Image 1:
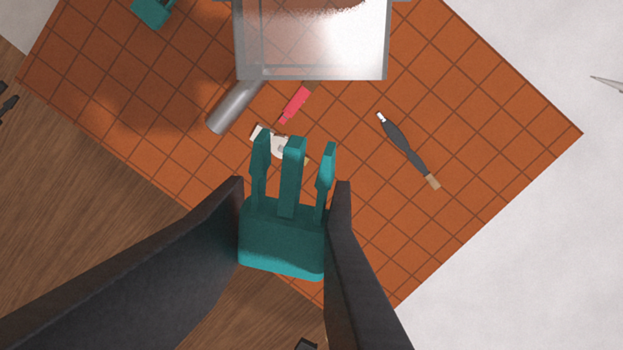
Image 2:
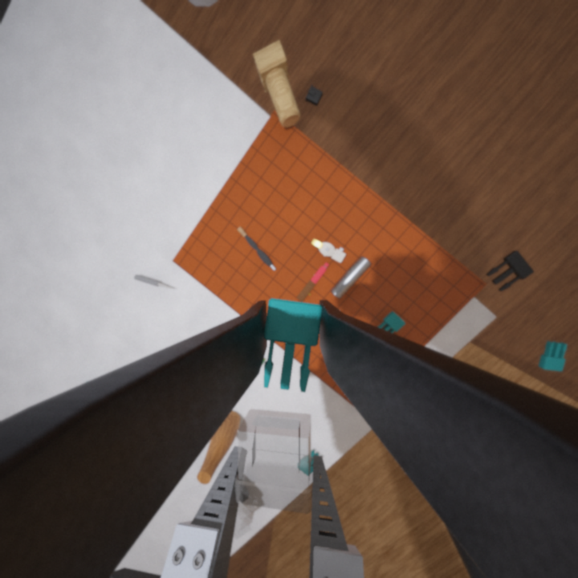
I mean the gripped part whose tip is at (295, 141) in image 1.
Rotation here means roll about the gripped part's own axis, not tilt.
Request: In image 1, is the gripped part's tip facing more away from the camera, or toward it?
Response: Toward
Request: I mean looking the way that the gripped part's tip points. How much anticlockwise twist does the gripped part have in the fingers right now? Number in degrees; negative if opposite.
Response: 4
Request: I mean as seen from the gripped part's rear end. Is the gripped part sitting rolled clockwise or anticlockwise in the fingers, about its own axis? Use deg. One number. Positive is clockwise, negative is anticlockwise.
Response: -4
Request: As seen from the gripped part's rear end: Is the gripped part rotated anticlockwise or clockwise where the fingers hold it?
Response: Anticlockwise
